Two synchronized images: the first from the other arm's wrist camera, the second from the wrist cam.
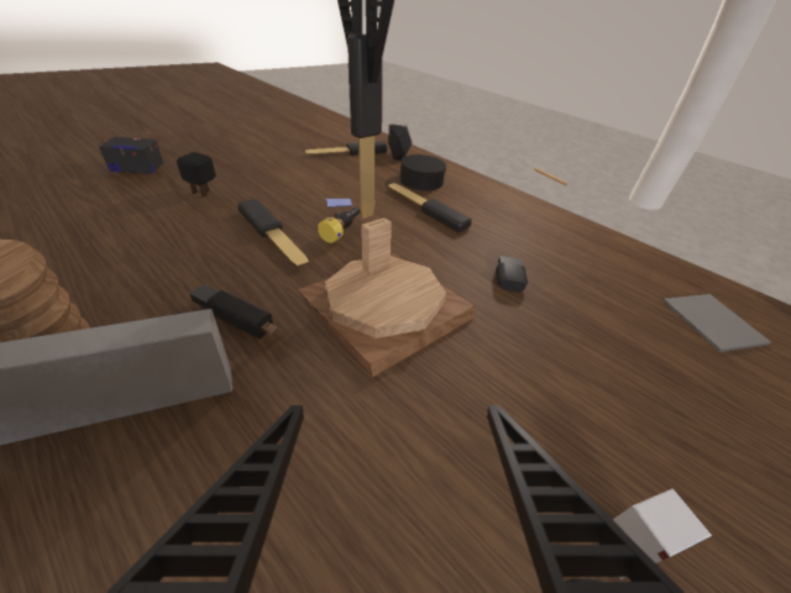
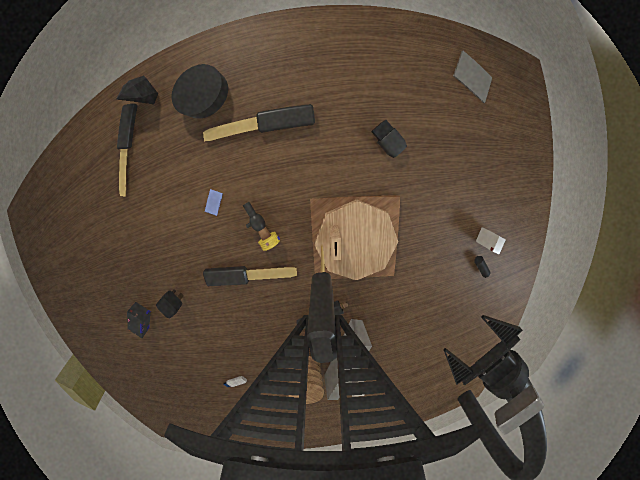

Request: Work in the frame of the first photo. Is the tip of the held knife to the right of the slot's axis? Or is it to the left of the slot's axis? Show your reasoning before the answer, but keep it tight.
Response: Tip at (367, 216), slot at (376, 223)
Gap along the axis ≈ 0.8 mm
Pushed straight in, it lands at (367, 217)
Its miss has a component of 8.5 px to the left
Scale that way ≈ 1.27 px/mm
Offset = 8.5 / 1.27 = 6.7 mm
Final answer: left
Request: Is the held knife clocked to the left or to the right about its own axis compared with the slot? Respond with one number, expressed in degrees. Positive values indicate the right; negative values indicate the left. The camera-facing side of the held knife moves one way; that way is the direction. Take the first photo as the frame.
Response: 5
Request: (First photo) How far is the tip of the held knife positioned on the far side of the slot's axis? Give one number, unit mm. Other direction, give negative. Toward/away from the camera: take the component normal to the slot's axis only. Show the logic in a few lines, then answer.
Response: The first photo: tip at (367, 216), slot at (376, 223)
The second photo: tip at (322, 249), slot at (335, 249)
Let g be the gap along the axis, d the offset away from the first photo's camera, and s the offset to the right in the first photo
s ≈ -6.7 mm
In the first photo it looks 5.1 mm out along the axis: 0.9 g + 0.43 d + 0.01 s = 5.1
In the second photo it looks -1.3 mm out along the axis: 0.39 g - 0.61 d - 0.68 s = -1.3
Solving: g = 0.9 mm, d = 10.2 mm
Final answer: 10.2
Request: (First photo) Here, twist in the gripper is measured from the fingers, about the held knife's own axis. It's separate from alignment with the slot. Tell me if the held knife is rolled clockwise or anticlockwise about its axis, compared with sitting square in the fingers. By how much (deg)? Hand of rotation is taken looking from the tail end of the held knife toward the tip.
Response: 7° anticlockwise
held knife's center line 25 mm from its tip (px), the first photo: (367, 186)
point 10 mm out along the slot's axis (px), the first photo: (376, 211)
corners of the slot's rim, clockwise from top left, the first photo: (368, 225), (383, 220), (384, 221), (369, 226)
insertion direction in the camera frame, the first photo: [-0.03, 0.80, 0.60]
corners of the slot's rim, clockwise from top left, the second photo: (334, 242), (336, 242), (337, 256), (334, 256)
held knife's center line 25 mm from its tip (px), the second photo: (322, 261)
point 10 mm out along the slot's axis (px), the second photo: (336, 253)
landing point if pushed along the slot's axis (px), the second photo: (322, 249)
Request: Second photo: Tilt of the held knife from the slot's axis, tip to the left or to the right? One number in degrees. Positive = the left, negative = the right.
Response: 0
